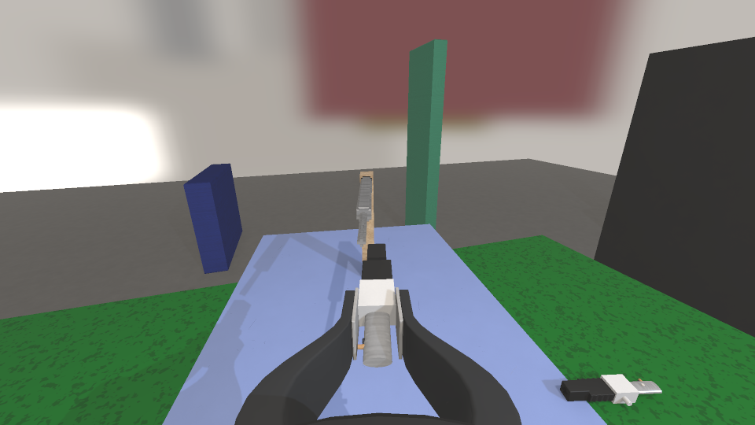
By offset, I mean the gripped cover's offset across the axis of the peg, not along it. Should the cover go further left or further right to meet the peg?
left

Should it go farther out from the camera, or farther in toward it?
Farther out from the camera, 2.9 mm.

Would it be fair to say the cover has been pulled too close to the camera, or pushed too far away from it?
pulled

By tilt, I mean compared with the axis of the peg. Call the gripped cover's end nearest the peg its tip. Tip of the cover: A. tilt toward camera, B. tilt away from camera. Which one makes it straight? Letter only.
B

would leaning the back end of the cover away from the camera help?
no

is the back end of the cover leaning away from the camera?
yes
